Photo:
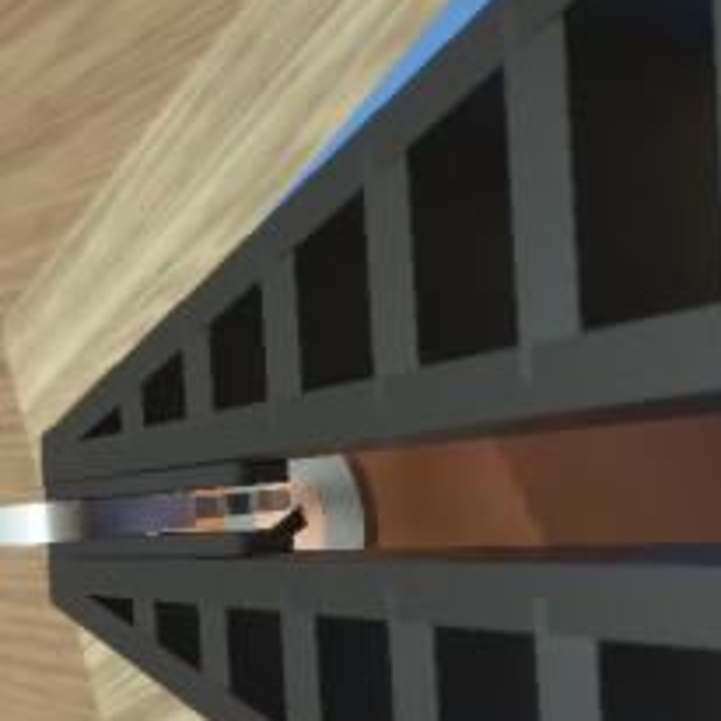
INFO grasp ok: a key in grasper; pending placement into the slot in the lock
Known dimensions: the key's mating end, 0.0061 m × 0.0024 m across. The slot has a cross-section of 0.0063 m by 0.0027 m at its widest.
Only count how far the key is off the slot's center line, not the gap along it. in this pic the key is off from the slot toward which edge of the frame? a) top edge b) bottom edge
a
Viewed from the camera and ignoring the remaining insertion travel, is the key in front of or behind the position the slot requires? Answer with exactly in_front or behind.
in_front
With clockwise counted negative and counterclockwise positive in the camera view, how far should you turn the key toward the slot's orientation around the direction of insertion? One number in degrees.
+25°
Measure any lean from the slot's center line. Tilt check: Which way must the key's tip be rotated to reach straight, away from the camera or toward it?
The tip must be rotated 6° toward the camera.
